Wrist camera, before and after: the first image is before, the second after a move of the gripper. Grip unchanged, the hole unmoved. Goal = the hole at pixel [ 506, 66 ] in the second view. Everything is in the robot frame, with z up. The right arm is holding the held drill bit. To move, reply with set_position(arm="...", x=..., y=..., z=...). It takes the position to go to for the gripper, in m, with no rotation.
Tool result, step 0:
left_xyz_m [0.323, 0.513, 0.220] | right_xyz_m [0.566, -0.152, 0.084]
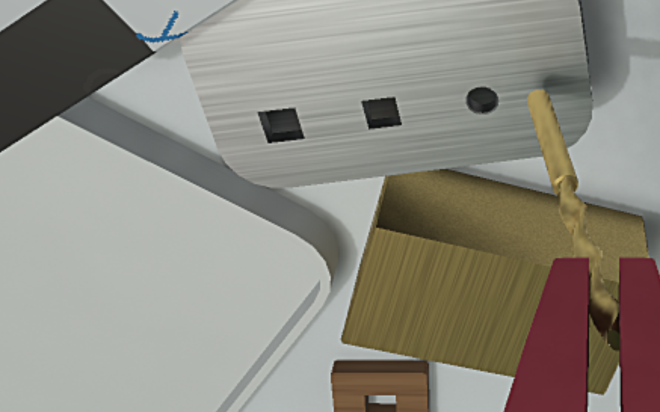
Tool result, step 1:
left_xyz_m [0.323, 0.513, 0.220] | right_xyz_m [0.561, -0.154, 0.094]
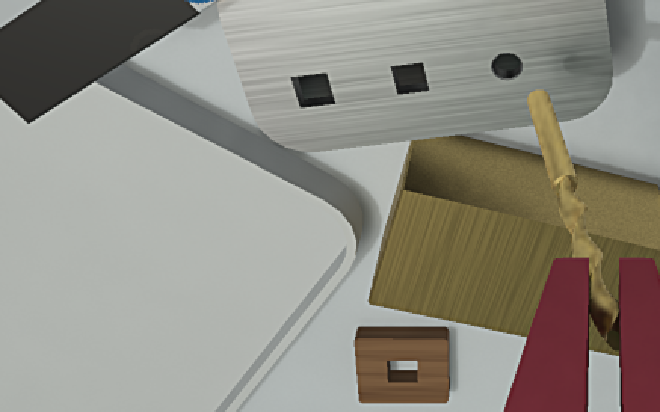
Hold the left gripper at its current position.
set_position(arm="left", x=0.323, y=0.513, z=0.220)
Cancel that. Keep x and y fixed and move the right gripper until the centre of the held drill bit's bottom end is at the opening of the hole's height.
set_position(arm="right", x=0.561, y=-0.154, z=0.077)
